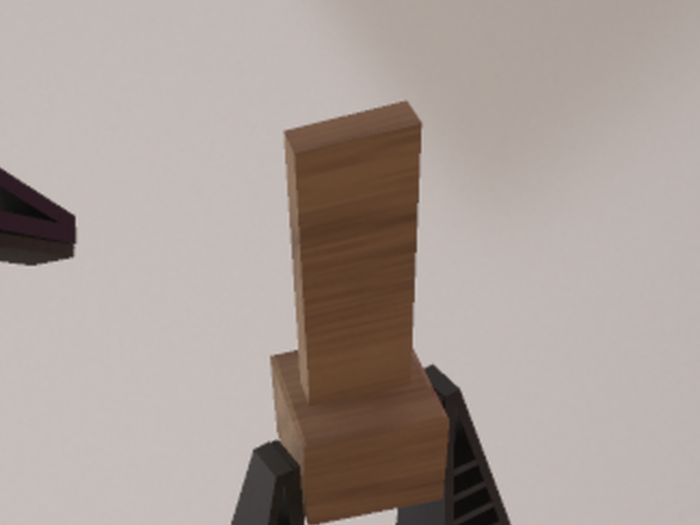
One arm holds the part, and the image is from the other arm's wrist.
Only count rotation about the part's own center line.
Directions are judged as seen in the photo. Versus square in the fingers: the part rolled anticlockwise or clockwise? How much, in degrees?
17° clockwise
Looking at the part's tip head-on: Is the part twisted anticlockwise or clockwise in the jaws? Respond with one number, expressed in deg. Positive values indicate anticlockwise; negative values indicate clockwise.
-17
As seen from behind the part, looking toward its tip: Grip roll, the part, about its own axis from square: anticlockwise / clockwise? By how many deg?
17° anticlockwise
